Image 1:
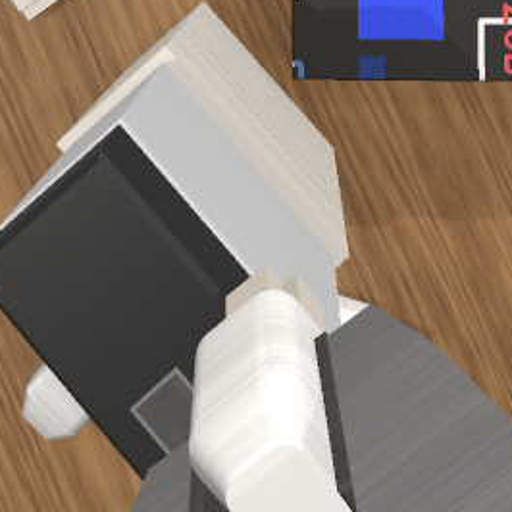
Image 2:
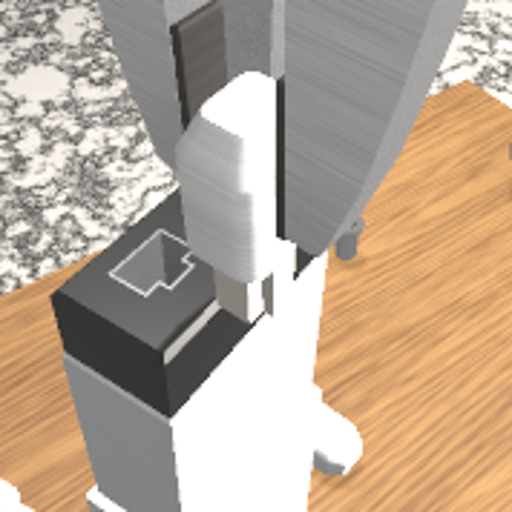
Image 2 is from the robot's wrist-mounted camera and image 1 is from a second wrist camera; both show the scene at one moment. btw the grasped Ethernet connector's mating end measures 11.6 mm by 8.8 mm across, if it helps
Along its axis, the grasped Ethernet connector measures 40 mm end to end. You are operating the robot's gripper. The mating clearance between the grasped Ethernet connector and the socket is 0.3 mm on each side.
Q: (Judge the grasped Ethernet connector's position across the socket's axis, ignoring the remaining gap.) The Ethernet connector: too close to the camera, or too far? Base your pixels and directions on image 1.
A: Too close

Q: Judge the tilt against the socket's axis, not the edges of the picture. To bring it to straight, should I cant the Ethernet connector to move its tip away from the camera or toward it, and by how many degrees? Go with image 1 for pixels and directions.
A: Tip away from the camera, 3°

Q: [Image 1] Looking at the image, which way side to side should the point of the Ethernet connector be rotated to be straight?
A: Right

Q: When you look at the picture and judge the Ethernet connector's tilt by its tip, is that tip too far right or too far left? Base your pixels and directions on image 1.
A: The tip is too far left.

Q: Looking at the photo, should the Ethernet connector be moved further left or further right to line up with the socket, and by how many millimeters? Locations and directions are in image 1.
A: Further left, 9.2 mm

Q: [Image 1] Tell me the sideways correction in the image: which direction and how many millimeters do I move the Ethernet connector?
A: Left, 9.2 mm

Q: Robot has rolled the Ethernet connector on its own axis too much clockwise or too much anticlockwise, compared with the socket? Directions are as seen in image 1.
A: clockwise
